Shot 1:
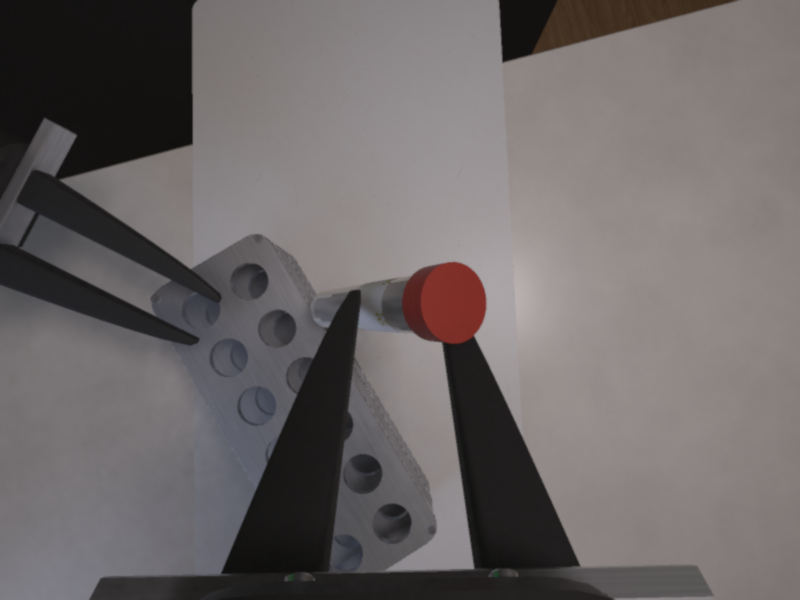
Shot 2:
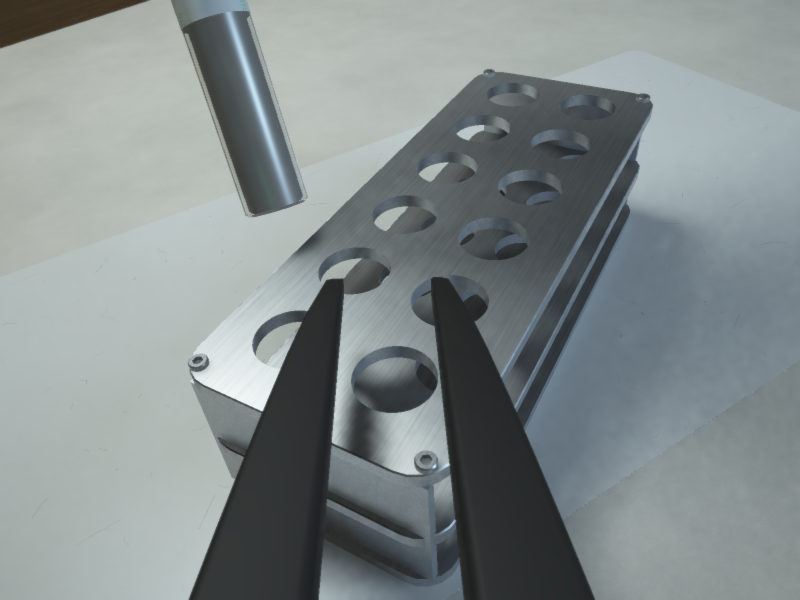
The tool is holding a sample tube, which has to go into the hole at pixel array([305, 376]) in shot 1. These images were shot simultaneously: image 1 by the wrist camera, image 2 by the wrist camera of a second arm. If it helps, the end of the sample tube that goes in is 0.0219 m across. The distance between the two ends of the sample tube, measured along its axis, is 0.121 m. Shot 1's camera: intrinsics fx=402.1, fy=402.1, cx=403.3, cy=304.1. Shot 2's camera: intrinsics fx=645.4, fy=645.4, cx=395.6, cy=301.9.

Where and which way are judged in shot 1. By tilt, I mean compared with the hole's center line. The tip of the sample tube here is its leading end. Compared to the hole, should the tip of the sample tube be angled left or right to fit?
Right.
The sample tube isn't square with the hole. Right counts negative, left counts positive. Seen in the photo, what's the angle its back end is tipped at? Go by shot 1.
-29°
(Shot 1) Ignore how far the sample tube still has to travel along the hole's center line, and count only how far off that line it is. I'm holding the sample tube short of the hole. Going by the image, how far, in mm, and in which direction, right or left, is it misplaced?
15.0 mm, right
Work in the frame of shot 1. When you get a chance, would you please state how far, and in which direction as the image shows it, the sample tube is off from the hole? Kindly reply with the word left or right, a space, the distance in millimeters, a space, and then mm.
right 15.0 mm
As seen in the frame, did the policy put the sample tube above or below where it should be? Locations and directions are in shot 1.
Above
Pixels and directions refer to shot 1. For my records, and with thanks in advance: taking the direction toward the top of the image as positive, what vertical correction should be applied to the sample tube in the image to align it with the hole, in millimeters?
-40.0 mm
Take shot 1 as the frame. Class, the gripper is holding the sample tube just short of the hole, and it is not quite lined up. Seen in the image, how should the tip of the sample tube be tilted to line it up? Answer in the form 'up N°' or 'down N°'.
down 2°
